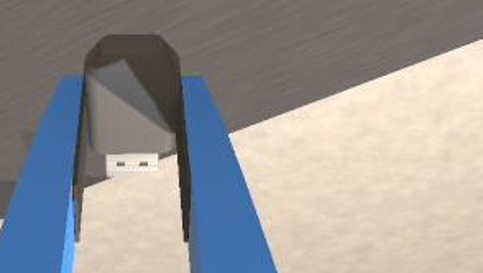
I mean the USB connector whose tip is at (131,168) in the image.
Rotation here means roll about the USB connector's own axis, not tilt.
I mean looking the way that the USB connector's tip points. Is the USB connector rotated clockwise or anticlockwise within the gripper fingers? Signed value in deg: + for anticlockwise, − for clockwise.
1
